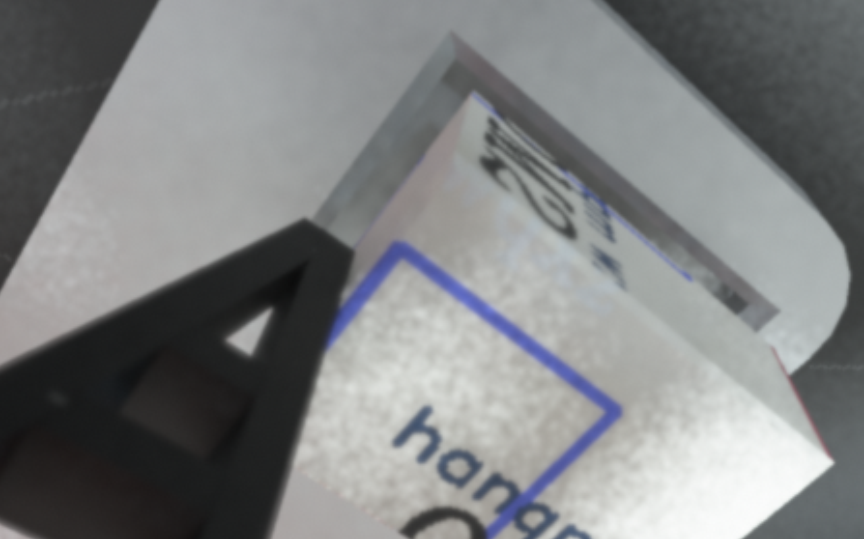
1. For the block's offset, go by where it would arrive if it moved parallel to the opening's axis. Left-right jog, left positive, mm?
1.5 mm
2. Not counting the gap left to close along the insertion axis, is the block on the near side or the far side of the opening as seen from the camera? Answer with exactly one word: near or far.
far
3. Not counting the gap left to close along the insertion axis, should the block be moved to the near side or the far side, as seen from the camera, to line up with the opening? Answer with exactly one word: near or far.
near
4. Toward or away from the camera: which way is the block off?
Away from the camera
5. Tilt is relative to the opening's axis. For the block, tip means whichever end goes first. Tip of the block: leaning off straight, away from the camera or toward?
Away
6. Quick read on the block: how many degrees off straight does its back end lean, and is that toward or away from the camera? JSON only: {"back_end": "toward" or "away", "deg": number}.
{"back_end": "toward", "deg": 5}
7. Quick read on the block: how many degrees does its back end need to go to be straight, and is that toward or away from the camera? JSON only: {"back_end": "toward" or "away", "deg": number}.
{"back_end": "away", "deg": 5}
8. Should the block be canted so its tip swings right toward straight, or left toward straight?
Left
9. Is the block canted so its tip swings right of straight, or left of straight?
Right
